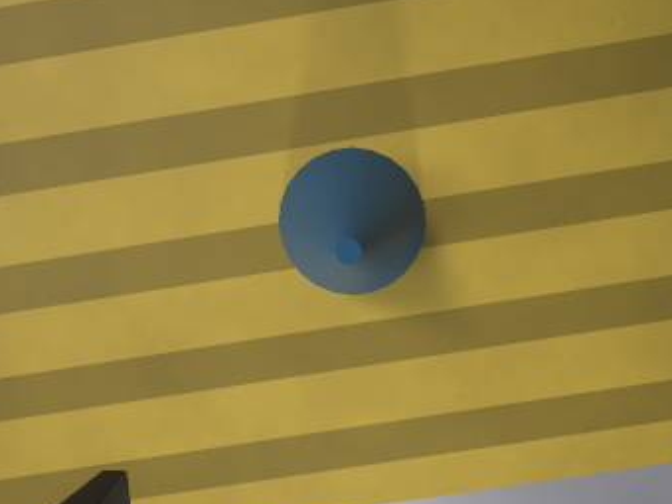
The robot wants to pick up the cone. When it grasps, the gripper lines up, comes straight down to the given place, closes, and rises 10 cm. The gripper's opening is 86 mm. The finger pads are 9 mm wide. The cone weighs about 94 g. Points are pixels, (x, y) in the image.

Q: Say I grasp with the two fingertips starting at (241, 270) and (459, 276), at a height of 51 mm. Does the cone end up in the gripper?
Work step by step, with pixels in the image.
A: Way in: clear.
The fingers overlap it by 13 mm from their tips.
They meet a corner or a slope.
That's too steep for friction to hold.
Answer: No.
